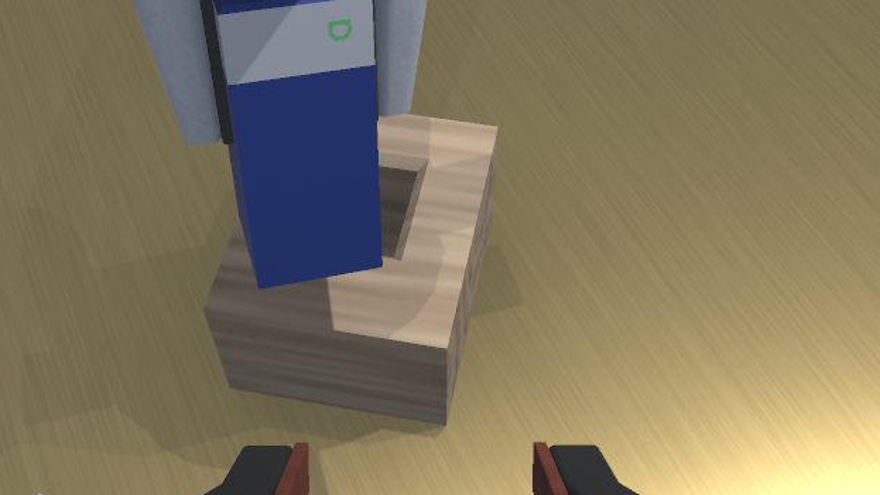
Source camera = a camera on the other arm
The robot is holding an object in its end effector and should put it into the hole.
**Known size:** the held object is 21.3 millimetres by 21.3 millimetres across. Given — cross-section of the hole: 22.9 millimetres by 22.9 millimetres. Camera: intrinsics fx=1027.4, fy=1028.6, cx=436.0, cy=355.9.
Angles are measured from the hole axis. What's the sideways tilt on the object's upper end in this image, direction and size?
Right, 3°
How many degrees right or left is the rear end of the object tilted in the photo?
3° right.
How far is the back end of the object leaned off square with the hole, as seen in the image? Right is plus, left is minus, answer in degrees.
3°
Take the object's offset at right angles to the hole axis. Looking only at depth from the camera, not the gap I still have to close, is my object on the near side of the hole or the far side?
It's on the near side.
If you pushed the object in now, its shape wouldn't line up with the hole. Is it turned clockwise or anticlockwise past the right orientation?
It's turned anticlockwise past it.
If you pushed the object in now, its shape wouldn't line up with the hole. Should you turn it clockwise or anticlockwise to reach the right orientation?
Turn it clockwise.
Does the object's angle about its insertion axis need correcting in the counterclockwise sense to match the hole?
No.
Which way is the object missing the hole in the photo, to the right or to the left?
It's missing it to the left.
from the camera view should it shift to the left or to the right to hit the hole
to the right
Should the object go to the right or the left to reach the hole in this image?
The right
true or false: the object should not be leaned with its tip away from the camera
false
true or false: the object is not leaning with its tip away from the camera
true
